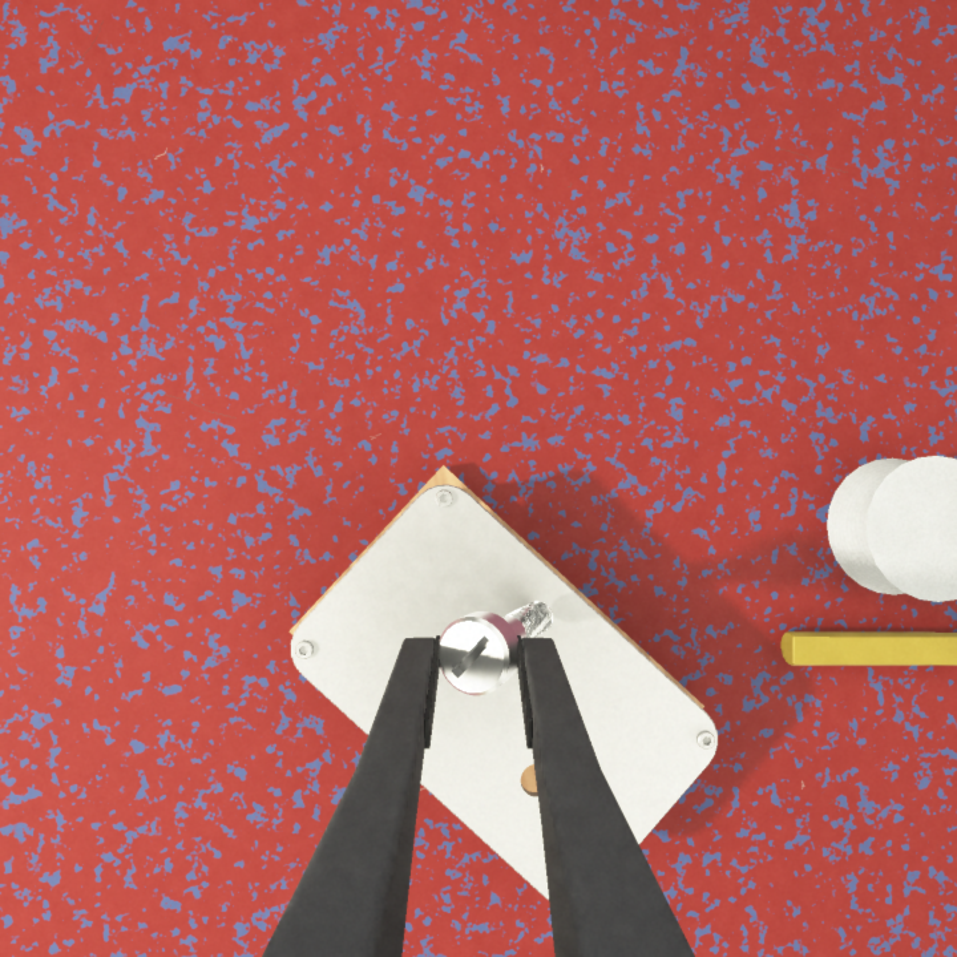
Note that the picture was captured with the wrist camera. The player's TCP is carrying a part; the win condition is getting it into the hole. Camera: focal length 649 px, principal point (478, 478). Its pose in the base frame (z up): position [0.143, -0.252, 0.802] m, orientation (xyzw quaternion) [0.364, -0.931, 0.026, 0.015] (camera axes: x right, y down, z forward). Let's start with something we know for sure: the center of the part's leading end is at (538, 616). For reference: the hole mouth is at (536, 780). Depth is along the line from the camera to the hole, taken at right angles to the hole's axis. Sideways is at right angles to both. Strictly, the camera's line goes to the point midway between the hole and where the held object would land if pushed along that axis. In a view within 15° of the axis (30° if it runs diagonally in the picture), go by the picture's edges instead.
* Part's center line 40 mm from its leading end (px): (479, 651)
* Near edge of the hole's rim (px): (530, 765)
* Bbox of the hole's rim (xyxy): [520, 763, 552, 796]
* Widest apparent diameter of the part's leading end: 31 px
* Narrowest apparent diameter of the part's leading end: 28 px
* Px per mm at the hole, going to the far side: 3.8
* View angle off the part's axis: 20°
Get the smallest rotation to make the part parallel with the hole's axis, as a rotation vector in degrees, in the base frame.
[18, -18, 0]
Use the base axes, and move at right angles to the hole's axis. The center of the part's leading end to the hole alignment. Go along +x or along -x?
-x
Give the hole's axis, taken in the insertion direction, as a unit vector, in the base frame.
[0.00, 0.00, -1.00]
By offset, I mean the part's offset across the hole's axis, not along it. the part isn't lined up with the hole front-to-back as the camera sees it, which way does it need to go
back, away from the camera
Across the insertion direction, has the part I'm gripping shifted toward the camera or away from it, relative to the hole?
It has shifted toward the camera.
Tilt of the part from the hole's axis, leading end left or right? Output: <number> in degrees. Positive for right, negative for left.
23
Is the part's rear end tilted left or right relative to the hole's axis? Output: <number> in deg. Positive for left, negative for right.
23
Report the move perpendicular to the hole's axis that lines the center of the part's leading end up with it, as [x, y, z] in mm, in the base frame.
[-30.4, 32.4, 0.0]
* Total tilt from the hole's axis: 25°
